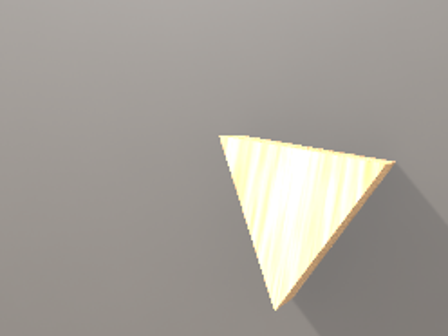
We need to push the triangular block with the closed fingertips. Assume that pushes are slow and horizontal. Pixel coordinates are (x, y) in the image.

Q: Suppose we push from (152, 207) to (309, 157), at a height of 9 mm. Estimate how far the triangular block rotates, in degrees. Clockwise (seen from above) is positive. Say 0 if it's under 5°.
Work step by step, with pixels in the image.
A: In the image, it goes mostly right.
The center of mass is at (301, 200).
The push's line passes above the center of mass.
Pushing right, above the center of mass, turns it clockwise.
Answer: 43
